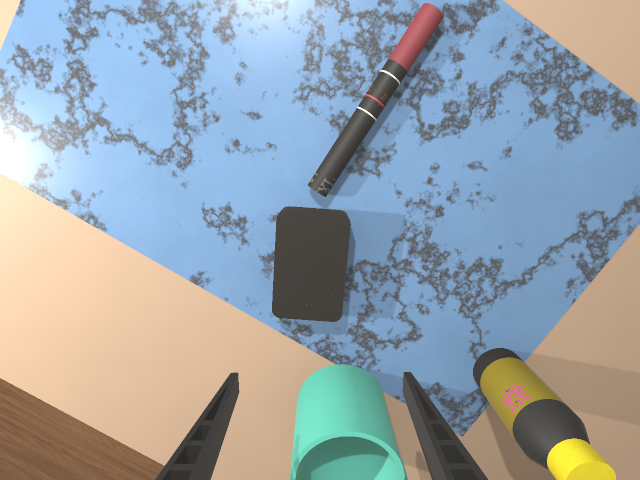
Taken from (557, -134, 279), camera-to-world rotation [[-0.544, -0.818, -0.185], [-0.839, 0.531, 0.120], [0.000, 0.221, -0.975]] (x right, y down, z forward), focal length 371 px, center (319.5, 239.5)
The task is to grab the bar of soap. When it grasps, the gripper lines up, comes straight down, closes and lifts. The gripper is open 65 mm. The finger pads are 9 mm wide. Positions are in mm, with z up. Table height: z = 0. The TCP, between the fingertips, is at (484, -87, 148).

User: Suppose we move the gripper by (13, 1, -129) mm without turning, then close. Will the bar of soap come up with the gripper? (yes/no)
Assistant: yes

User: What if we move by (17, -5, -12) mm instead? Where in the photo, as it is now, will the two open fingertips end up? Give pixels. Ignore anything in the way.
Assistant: (230, 329) and (387, 328)

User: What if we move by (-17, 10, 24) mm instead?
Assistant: (229, 473) and (418, 473)

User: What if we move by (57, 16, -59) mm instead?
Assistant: (175, 249) and (298, 249)

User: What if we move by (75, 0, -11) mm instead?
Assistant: (131, 221) and (299, 220)
